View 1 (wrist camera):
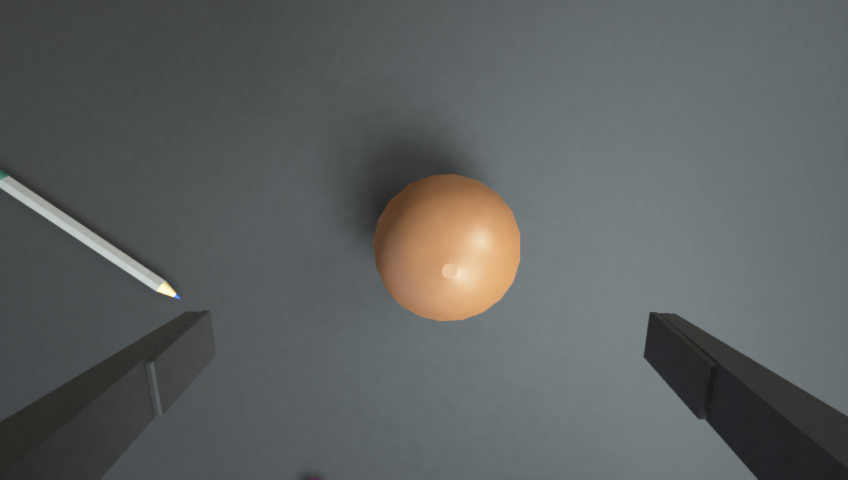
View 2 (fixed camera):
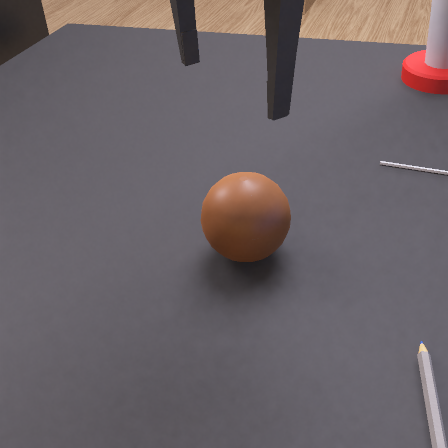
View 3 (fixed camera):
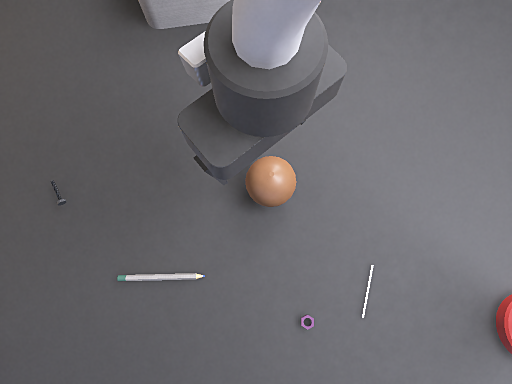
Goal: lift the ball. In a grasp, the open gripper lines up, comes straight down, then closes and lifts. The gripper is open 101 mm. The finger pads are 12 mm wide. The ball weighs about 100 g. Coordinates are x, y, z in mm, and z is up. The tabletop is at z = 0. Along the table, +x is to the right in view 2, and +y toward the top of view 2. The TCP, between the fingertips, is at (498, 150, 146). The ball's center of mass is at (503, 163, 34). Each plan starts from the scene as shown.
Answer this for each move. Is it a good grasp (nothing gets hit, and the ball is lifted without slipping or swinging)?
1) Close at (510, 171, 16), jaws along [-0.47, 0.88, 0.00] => Yes
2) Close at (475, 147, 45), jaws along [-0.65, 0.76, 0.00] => No
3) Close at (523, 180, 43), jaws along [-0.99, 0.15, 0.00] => No
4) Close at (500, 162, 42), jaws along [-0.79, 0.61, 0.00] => Yes
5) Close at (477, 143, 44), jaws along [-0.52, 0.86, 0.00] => No
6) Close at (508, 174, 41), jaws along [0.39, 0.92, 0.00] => Yes
